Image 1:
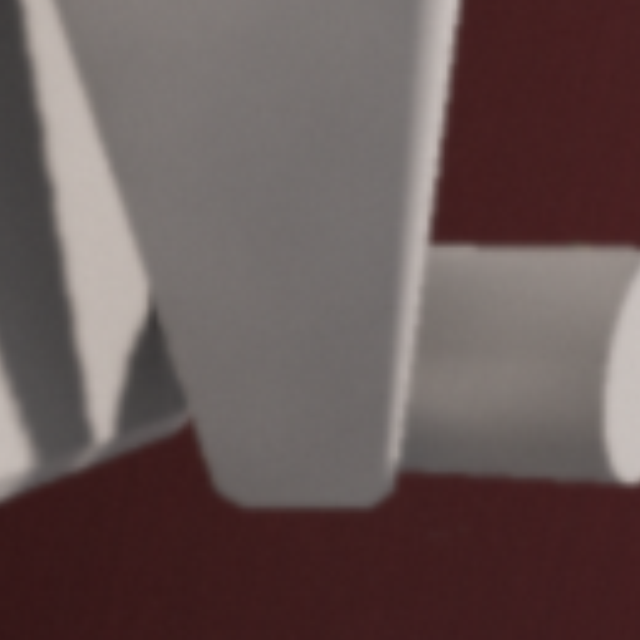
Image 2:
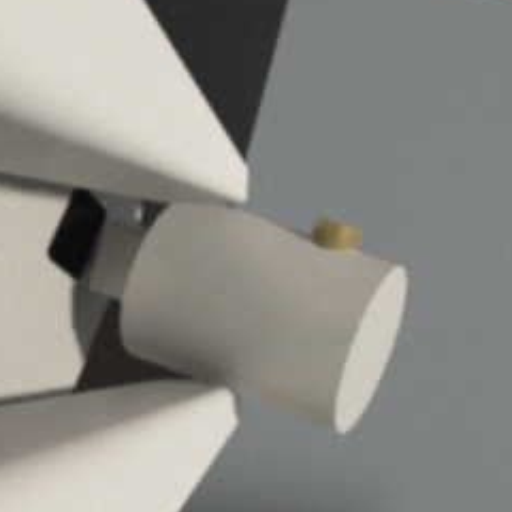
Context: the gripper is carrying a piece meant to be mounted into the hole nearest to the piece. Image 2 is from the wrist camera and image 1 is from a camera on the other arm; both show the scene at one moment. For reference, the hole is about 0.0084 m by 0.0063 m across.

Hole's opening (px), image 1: (170, 273)
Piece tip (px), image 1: (192, 347)
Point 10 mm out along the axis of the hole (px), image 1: (323, 274)
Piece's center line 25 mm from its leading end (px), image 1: (565, 360)
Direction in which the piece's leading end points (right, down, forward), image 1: [-0.94, 0.00, 0.35]
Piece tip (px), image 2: (113, 255)
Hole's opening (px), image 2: (78, 232)
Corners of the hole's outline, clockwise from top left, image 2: (78, 181), (108, 211), (78, 282), (44, 255)
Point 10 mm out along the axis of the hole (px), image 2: (173, 244)
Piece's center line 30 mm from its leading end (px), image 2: (369, 348)
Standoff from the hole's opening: 2 mm
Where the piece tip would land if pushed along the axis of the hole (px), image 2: (100, 254)
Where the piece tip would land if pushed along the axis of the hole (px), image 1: (169, 346)
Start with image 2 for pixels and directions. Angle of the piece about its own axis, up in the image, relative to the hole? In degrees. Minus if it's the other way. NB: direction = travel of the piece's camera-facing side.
-23.6
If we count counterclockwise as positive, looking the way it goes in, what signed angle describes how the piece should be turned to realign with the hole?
-23.6°
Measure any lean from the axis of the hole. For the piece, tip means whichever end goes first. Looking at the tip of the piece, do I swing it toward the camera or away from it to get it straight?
Toward
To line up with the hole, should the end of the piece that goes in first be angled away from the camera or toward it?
toward
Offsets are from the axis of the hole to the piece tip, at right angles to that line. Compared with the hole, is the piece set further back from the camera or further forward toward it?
Further back
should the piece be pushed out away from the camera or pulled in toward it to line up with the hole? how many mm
pulled in toward the camera, 4 mm
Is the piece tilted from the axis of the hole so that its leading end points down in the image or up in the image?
Up
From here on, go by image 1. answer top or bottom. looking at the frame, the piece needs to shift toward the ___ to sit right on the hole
top
